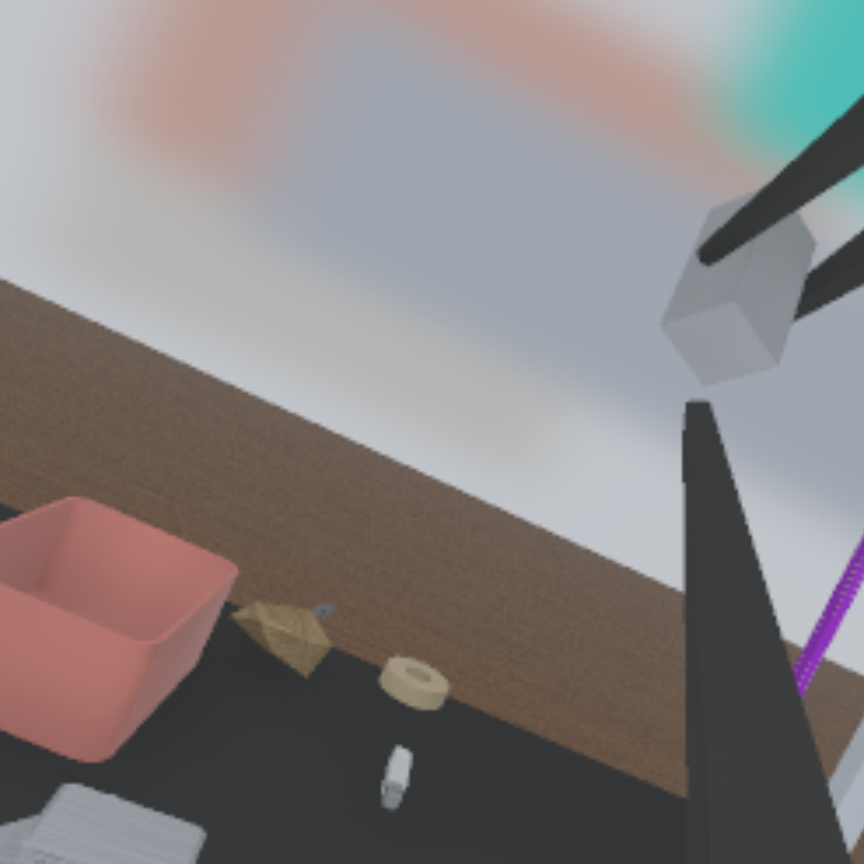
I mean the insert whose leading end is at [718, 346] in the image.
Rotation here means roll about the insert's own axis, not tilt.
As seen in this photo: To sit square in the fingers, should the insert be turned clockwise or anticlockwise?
clockwise
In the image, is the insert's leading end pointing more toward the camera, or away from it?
toward
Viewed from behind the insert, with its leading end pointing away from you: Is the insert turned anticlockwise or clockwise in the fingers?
clockwise
